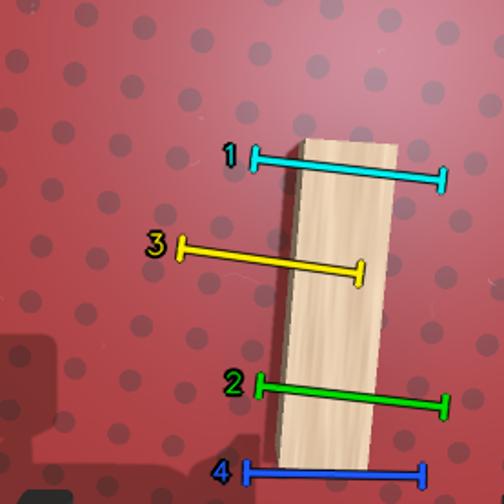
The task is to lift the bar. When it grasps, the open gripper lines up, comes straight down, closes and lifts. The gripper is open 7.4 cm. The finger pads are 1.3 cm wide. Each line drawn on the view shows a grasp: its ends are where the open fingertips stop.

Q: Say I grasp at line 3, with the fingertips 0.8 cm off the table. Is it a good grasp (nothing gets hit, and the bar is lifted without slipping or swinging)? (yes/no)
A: no
